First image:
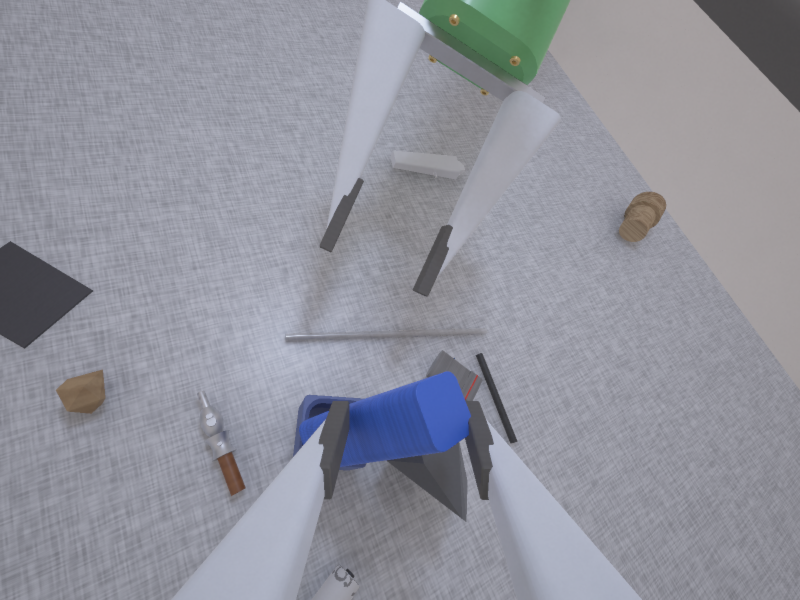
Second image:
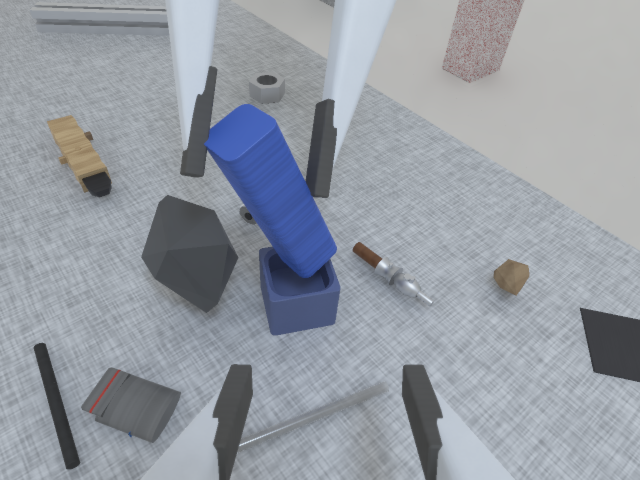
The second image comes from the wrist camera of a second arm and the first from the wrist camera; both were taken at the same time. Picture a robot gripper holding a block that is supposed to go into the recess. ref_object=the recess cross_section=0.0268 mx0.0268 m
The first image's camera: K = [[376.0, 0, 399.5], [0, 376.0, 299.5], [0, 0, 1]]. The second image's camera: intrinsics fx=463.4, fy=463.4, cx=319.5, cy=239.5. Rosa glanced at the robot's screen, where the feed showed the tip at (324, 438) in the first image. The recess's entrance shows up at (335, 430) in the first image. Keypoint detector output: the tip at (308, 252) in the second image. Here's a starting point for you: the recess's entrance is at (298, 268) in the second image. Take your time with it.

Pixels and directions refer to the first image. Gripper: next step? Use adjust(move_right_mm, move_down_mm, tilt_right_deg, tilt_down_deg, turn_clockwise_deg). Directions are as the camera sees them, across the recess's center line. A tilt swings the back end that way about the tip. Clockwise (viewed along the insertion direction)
adjust(5.8, -4.7, -22, 2, 26)
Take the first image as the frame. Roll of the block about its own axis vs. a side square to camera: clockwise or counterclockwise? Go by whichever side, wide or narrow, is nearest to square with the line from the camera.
counterclockwise
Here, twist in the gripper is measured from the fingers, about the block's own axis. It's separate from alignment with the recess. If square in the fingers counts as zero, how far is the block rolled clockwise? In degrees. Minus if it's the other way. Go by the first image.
-28
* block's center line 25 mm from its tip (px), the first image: (354, 431)
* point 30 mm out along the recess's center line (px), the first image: (348, 421)
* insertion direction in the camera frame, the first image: [-0.33, 0.42, 0.84]
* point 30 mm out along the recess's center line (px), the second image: (300, 223)
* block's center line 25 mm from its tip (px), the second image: (290, 221)
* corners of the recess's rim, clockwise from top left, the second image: (265, 252), (318, 244), (333, 285), (276, 295)
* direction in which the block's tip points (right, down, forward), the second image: [0.29, 0.56, 0.77]
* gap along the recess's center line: 5.1 mm
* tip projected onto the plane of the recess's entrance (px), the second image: (308, 259)
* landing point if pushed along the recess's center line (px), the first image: (322, 440)
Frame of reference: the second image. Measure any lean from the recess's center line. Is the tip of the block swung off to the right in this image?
Yes.
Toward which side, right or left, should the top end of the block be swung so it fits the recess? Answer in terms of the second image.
right
